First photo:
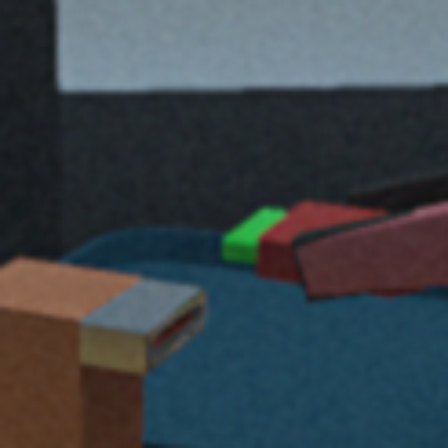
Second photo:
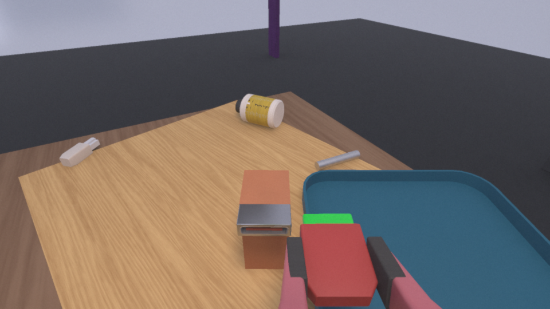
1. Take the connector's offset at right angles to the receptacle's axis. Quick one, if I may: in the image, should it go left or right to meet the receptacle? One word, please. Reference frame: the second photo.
left
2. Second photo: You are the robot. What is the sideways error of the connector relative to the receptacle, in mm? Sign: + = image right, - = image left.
+36 mm
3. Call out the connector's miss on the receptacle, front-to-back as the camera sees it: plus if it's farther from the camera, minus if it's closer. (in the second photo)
-10 mm
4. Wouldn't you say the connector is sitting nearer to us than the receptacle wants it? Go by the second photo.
Yes
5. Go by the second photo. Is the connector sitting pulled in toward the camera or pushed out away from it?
Pulled in toward the camera, 10 mm.
